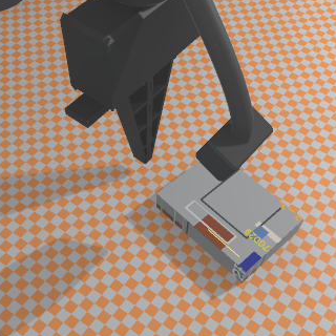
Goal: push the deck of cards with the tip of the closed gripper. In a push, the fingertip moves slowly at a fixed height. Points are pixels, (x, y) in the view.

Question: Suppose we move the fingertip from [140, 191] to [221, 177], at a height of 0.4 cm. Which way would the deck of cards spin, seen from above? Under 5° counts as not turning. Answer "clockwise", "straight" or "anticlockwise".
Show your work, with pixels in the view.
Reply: In the view, it goes mostly right.
The center of mass is at [227, 212]. Projected to the push's height, it's at [226, 216].
The push's line passes above the center of mass.
Pushing right, above the center of mass, turns it clockwise.
Answer: clockwise
